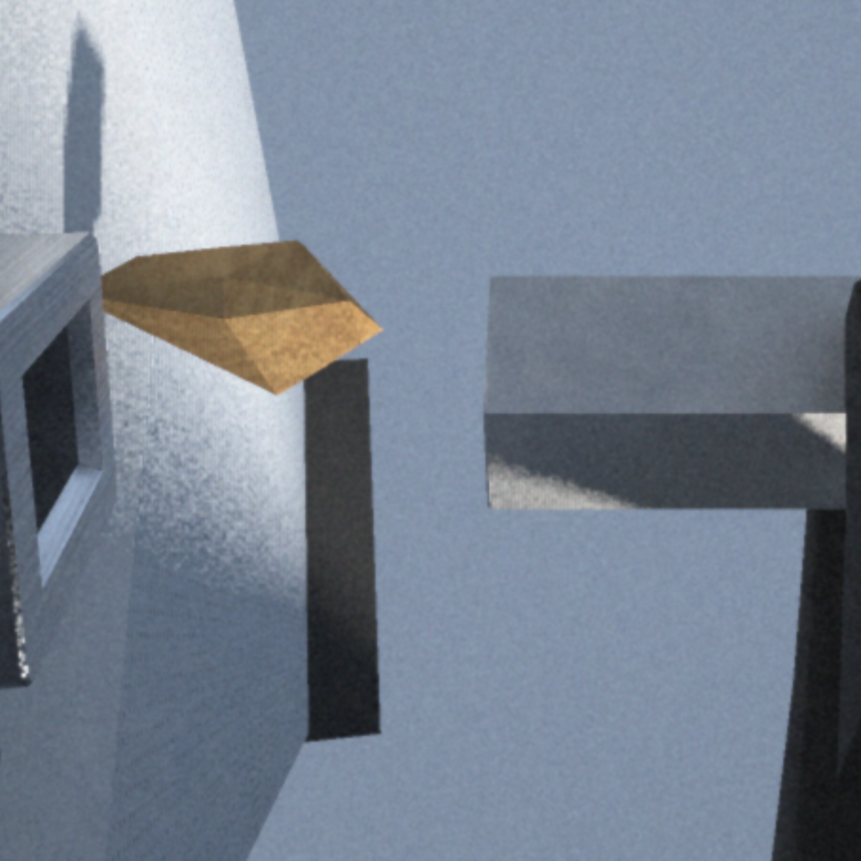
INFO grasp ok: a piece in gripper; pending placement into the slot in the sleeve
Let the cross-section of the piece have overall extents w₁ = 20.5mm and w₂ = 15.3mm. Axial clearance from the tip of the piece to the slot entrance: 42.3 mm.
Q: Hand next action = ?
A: Tilt the piece's rear end 3 degrees toward the top of the picture and 10 degrees further from the camera, pivoting on its tip. Roll it 27 degrees clockwise, as seen from its rear end. Move the piece 1.8 mm toward the bottom of the picture and 5.0 mm nearer to the camera. Then push it straight in.
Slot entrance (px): (68, 430)
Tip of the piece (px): (488, 389)
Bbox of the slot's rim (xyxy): [30, 321, 98, 558]
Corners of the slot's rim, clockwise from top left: (86, 321), (98, 461), (46, 558), (30, 389)
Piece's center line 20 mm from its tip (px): (670, 389)
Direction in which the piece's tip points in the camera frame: [-1.00, 0.00, 0.00]
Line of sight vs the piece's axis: 87 degrees
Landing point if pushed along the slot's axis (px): (81, 411)
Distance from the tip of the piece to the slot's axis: 5.3 mm
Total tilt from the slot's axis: 10 degrees
